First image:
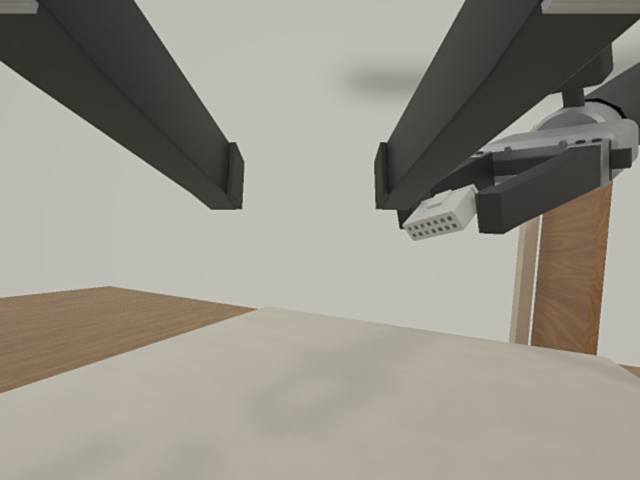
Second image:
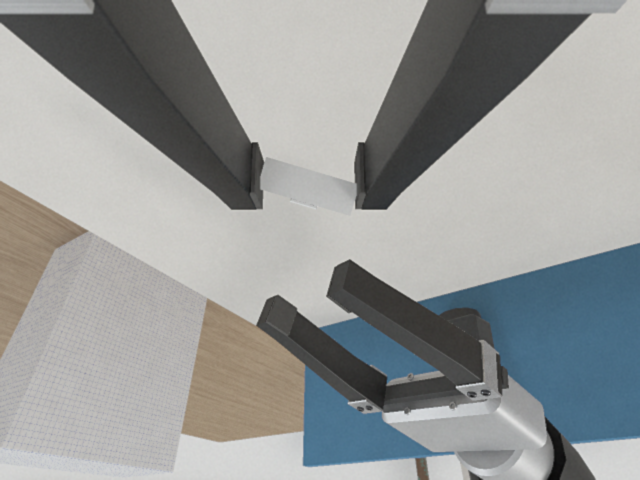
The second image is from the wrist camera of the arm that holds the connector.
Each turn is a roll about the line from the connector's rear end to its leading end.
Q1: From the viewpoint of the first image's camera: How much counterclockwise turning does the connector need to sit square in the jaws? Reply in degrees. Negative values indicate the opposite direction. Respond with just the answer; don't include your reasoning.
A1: -16

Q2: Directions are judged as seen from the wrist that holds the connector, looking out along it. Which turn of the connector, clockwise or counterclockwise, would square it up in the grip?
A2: counterclockwise

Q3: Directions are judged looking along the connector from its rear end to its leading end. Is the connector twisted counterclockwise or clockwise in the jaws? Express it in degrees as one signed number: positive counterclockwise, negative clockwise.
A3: -16

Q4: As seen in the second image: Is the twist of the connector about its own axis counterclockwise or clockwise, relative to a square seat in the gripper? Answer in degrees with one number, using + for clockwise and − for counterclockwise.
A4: 16
